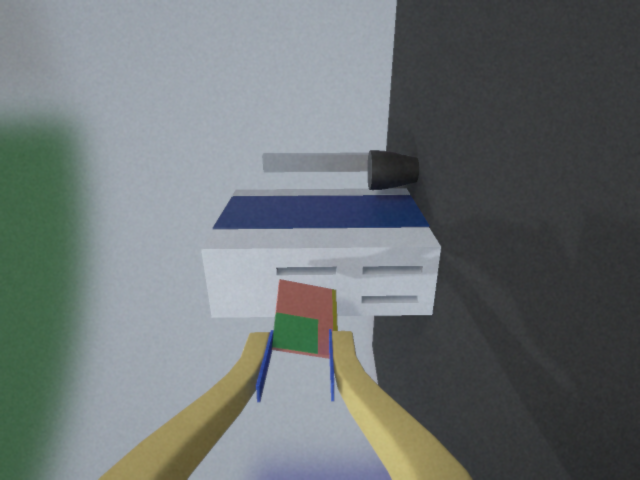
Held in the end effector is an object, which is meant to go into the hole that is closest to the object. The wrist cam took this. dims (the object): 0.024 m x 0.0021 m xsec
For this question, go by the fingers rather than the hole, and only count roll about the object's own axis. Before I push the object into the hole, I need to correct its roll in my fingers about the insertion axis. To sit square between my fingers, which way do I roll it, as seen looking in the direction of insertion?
Counterclockwise
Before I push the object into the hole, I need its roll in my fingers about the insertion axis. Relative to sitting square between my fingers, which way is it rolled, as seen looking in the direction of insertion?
Clockwise
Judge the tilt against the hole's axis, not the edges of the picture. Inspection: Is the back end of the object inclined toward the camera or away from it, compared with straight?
The back end is inclined 15° away from the camera.
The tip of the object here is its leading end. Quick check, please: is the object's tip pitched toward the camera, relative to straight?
Yes
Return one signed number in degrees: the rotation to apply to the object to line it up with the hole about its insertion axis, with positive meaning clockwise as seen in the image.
-17
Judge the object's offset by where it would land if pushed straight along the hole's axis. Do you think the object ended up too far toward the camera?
No
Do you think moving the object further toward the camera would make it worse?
No
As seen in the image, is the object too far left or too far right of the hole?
Too far right
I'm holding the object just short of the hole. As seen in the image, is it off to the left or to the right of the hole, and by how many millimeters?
To the right, 0.8 mm
